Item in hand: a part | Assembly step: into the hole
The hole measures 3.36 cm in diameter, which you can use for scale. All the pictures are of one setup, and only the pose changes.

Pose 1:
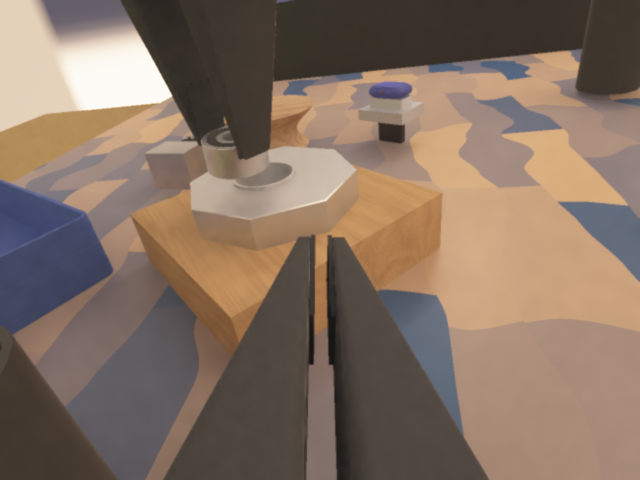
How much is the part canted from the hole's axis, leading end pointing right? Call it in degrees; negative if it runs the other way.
-3
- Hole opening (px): (263,173)

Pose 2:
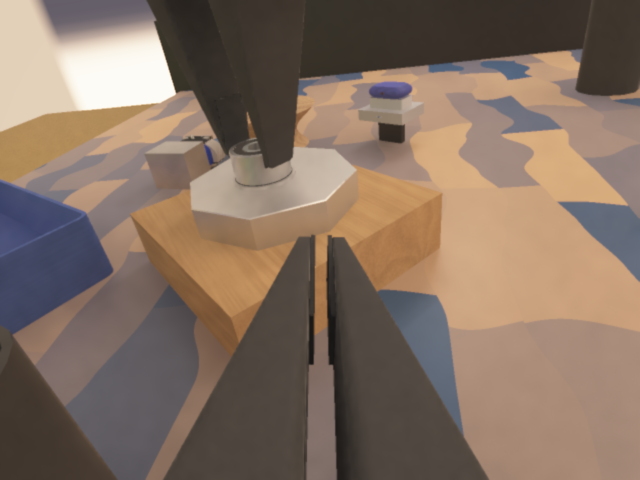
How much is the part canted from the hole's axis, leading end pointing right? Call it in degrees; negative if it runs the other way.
0
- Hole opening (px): (263,173)

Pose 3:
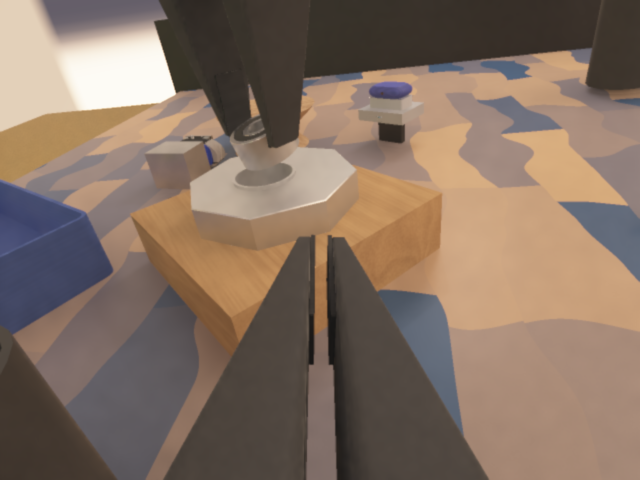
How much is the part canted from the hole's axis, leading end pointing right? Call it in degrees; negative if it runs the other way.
15
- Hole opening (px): (263,173)

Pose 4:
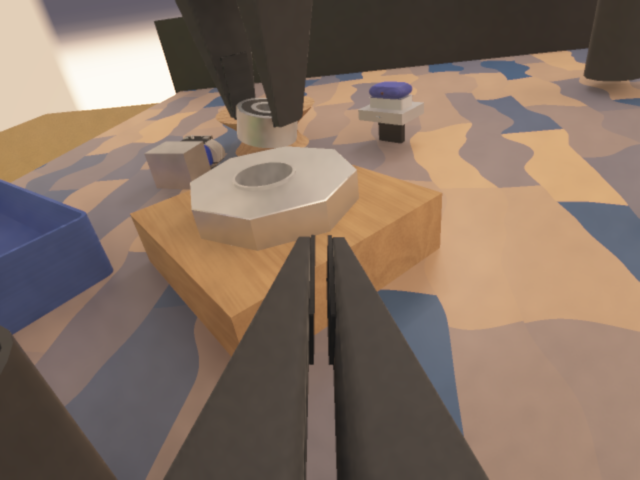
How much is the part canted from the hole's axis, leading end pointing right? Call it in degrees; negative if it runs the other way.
-11
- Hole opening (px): (263,173)
